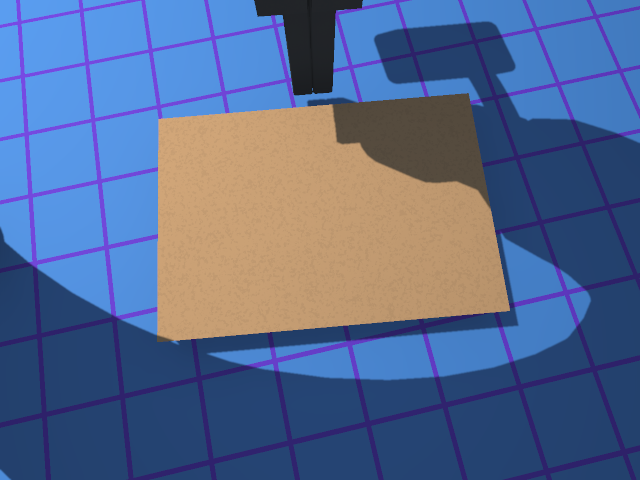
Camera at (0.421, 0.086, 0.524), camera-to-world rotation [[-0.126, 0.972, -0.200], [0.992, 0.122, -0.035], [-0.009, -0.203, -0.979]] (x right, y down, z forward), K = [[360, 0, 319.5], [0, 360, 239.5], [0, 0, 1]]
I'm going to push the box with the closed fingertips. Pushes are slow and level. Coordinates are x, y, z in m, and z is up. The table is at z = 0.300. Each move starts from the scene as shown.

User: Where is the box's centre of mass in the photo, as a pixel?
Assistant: (323, 214)

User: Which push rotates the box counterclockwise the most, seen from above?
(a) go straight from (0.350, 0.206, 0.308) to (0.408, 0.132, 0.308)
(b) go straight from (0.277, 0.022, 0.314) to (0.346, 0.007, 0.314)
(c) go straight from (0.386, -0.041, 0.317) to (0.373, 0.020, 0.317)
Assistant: (b)

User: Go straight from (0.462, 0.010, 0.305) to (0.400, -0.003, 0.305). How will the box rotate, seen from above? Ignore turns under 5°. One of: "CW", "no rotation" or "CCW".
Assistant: CW

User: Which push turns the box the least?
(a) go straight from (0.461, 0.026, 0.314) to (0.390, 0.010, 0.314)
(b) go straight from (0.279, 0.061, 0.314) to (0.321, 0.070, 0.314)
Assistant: (b)

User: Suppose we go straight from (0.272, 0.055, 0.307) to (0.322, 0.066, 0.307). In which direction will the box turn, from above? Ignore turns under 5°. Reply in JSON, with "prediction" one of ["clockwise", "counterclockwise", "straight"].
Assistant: {"prediction": "straight"}

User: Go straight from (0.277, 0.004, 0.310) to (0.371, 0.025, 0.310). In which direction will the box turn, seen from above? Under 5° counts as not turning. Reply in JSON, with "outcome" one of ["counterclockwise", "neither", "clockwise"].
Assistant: {"outcome": "counterclockwise"}

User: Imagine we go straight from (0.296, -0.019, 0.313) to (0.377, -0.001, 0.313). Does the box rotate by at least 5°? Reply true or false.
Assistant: true

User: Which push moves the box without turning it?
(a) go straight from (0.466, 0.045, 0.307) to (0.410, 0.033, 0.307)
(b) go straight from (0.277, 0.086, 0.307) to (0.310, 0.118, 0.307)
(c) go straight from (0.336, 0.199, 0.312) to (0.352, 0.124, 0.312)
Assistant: (c)
